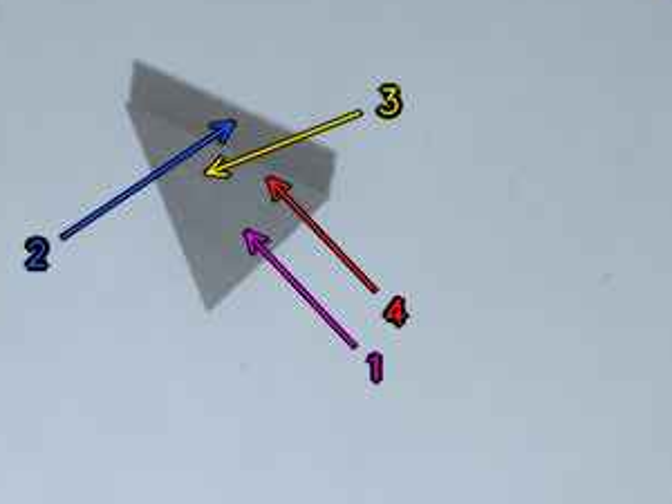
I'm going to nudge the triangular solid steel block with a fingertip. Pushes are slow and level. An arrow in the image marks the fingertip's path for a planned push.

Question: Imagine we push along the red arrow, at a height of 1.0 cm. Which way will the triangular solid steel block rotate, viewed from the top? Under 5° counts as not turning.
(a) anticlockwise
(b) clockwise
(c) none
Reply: a
